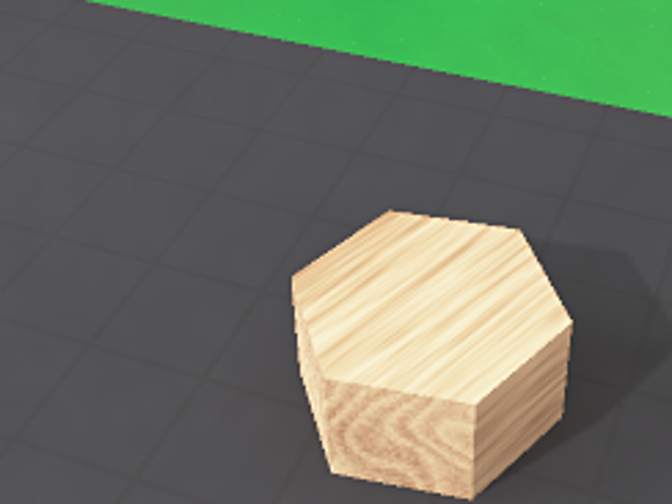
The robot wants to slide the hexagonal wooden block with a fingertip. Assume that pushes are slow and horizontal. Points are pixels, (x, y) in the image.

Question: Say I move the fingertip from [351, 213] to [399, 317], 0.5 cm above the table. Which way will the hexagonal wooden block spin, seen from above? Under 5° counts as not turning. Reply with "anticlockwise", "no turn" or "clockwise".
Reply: no turn
